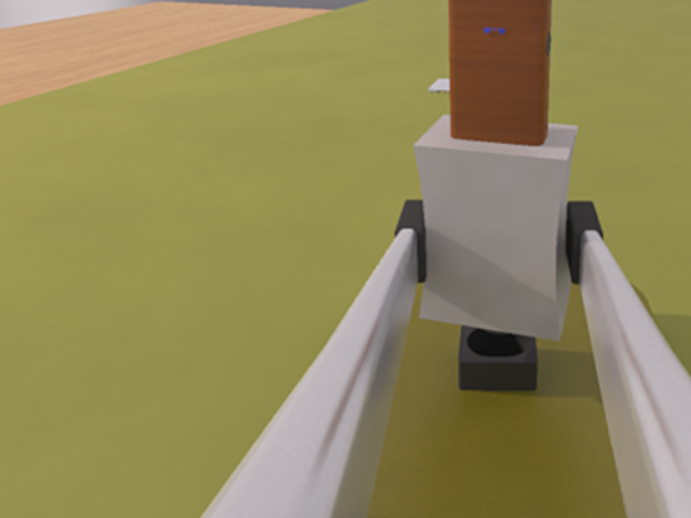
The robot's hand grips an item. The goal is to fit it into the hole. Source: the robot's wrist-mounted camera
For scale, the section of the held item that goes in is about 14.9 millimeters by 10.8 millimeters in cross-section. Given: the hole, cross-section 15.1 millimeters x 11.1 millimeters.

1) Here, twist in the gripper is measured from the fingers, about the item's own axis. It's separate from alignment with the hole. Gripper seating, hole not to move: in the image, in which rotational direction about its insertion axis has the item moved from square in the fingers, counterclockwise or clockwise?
Clockwise

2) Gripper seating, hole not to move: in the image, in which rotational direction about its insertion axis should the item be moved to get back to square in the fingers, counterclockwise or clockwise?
Counterclockwise

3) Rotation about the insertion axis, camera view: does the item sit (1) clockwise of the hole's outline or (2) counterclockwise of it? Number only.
1
